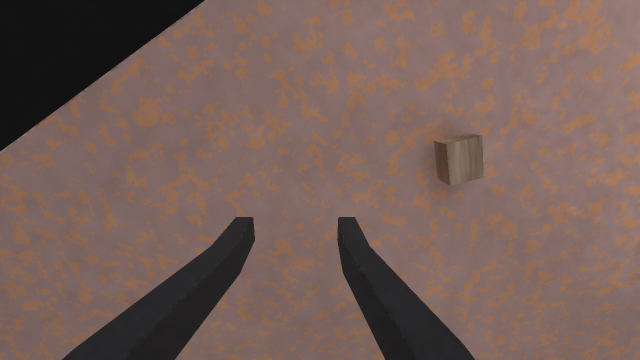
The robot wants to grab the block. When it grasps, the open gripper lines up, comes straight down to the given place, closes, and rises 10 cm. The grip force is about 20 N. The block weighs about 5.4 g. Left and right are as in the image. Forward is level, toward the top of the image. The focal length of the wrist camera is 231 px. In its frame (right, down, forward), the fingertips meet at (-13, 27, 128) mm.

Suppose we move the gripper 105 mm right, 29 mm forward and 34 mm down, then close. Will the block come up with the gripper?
Yes.

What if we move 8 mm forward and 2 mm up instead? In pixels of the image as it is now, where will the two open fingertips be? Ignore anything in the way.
(251, 217) and (338, 217)

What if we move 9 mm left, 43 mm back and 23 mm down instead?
(255, 267) and (320, 267)

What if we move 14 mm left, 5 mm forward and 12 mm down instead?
(233, 211) and (311, 211)

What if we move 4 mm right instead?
(262, 229) and (345, 229)
